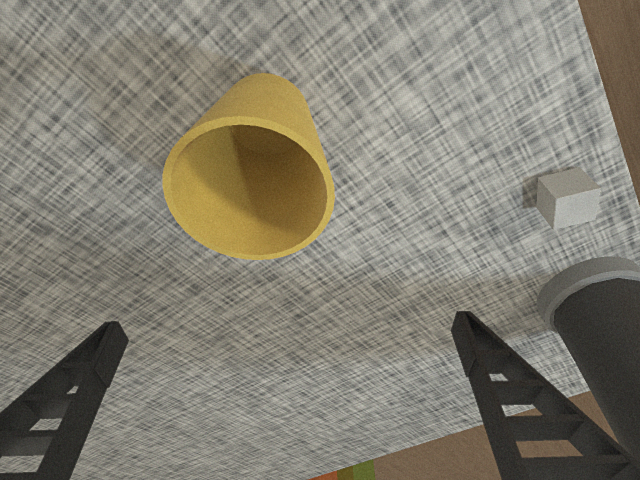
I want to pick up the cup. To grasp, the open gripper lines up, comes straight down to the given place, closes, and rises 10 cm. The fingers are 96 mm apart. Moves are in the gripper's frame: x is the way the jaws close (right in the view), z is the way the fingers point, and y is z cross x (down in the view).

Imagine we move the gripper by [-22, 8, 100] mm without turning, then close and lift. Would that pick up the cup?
Yes

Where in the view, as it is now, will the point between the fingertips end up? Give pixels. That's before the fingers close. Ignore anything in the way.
[254, 174]
